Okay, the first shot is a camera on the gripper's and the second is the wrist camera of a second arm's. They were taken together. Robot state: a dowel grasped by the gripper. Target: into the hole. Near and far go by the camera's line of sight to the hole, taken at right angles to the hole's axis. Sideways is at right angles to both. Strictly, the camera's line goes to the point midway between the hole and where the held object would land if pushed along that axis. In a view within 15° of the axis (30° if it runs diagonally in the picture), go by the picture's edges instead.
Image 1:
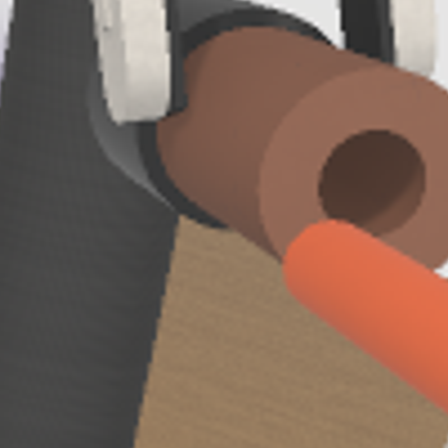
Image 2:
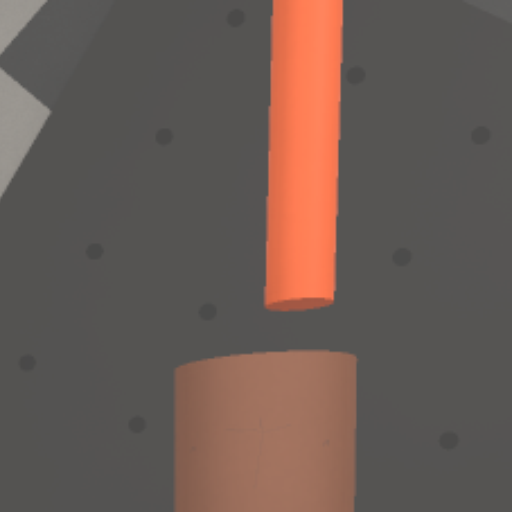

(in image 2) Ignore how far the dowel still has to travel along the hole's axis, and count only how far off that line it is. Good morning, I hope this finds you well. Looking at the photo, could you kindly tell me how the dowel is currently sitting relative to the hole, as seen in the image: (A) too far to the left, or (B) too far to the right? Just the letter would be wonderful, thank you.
B

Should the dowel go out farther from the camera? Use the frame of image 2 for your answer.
No

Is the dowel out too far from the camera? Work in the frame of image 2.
Yes
